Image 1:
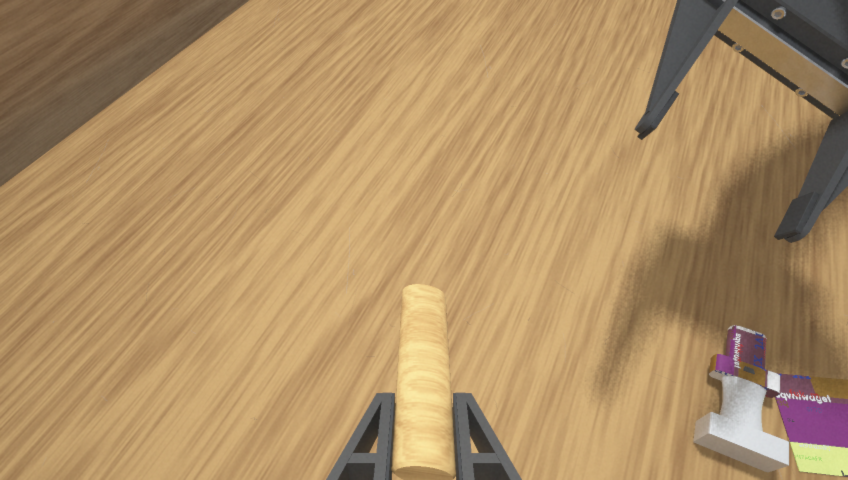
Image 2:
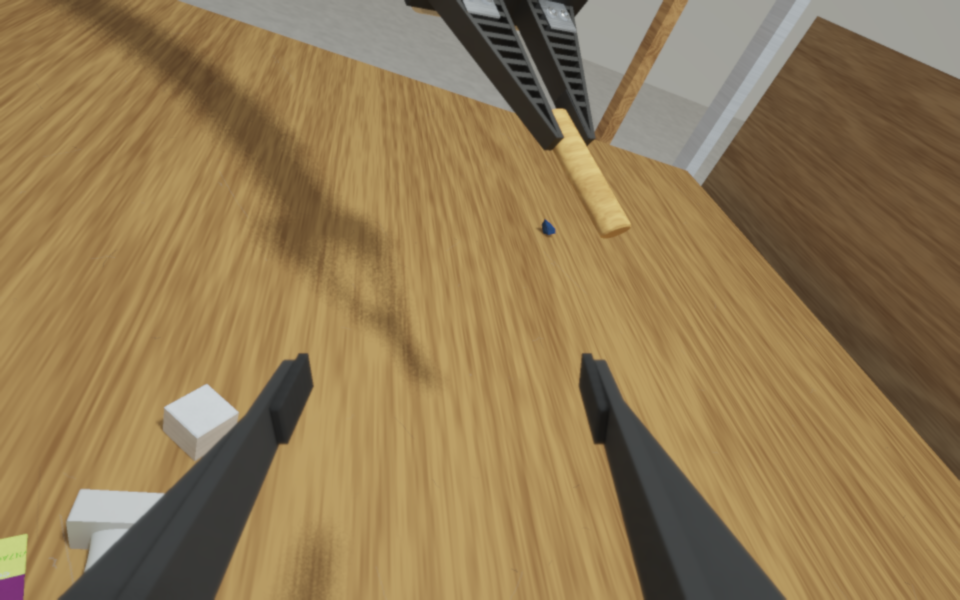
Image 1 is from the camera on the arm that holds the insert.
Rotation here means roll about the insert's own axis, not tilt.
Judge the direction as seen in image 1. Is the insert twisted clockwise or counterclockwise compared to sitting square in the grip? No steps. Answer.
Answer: clockwise

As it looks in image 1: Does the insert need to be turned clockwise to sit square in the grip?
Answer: no

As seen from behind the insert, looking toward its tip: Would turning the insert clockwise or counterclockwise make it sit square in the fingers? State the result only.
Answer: counterclockwise
